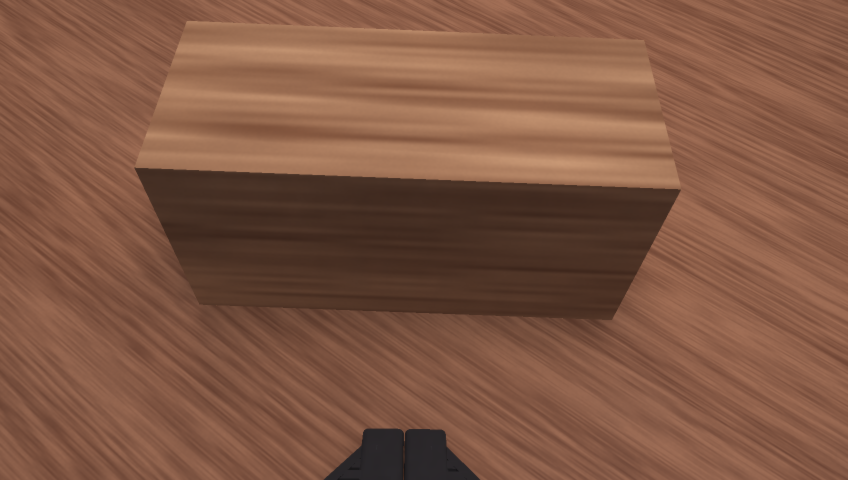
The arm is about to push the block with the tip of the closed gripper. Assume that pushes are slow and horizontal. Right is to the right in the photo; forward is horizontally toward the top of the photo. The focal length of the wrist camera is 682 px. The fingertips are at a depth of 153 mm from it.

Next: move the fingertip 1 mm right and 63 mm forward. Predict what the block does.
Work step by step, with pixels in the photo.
The push goes from [404, 453] to [410, 227].
In the photo, it goes mostly up.
The center of mass is at [411, 178]. Projected to the push's height, it's at [409, 226].
The push's line passes through the center of mass.
Pushing up, through the center of mass, slides it with almost no turn.
Answer: It slides along with almost no turn.

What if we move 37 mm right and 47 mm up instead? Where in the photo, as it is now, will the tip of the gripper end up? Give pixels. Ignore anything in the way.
[622, 366]
